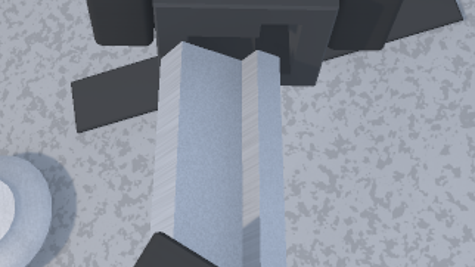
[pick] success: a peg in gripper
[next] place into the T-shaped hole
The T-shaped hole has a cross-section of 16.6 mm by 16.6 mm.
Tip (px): (212, 63)
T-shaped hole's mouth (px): (241, 50)
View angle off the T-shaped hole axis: 63°
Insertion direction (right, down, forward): [0.01, -0.85, 0.53]
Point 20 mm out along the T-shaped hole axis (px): (242, 179)
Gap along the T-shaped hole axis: 0 mm
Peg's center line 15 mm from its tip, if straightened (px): (211, 156)
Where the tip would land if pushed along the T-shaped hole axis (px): (212, 60)

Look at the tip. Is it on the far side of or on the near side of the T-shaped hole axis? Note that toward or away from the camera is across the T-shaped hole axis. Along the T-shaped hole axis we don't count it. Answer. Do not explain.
Far side

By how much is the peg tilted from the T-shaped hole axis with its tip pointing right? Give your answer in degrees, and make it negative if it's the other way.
0

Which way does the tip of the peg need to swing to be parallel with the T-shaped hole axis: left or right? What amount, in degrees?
0°

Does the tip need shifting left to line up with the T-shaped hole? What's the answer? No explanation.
No

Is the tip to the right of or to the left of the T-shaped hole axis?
Left

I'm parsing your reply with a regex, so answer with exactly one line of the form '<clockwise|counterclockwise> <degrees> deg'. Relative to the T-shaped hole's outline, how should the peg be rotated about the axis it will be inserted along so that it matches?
counterclockwise 31 deg

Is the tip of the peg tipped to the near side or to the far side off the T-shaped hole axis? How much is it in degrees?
2° to the far side
